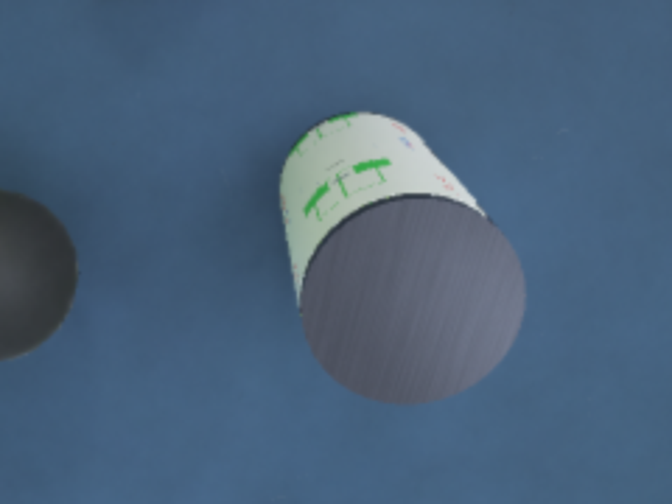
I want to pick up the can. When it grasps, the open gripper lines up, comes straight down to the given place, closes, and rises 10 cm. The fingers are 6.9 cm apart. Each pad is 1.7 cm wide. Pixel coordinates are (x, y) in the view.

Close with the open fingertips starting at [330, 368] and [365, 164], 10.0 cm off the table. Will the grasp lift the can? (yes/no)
yes
